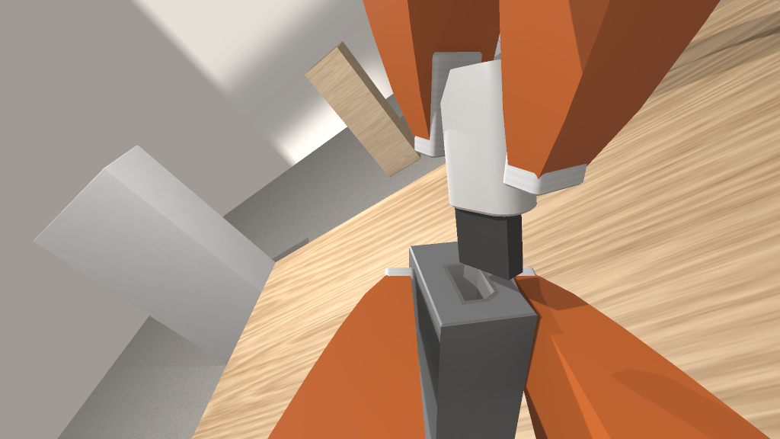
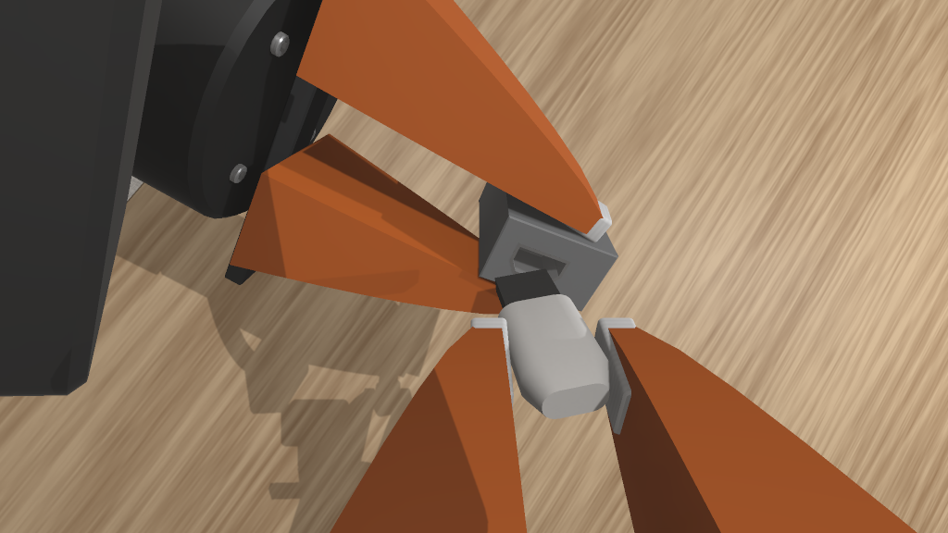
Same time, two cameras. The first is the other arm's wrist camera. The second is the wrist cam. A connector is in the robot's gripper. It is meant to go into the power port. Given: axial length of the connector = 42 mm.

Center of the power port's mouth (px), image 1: (470, 280)
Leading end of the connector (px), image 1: (493, 265)
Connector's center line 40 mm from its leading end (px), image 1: (483, 73)
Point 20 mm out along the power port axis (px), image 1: (477, 203)
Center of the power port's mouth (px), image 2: (537, 266)
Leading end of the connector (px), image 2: (520, 284)
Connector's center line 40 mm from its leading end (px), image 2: (573, 395)
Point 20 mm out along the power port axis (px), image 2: (546, 310)
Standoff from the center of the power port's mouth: 6.4 mm
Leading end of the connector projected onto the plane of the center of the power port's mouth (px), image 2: (519, 271)
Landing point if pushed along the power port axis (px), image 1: (491, 289)

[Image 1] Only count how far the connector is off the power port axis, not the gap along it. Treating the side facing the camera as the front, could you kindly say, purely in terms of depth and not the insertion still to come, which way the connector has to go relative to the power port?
Toward the back

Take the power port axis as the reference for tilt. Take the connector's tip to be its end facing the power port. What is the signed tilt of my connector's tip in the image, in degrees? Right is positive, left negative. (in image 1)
8°

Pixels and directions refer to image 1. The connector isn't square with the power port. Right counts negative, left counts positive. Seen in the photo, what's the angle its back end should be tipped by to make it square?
-8°

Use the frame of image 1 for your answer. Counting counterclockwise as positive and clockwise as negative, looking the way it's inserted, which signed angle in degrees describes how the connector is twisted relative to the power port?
28°

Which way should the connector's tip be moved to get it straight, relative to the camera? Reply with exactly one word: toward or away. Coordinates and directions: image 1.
away

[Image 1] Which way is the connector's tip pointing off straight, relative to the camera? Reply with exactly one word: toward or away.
toward
